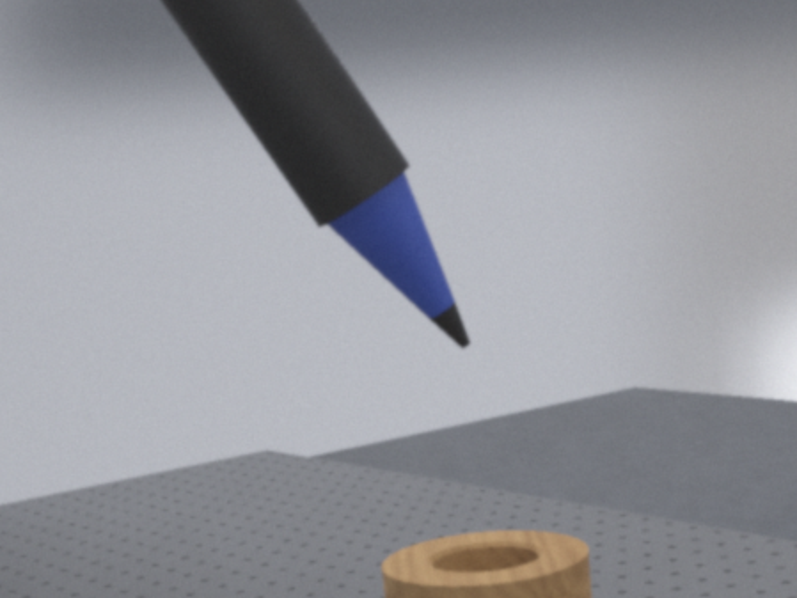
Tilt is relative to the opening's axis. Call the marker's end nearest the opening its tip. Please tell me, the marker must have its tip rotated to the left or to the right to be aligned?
To the left.

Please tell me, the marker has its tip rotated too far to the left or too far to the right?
Too far to the right.

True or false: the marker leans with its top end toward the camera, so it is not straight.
True
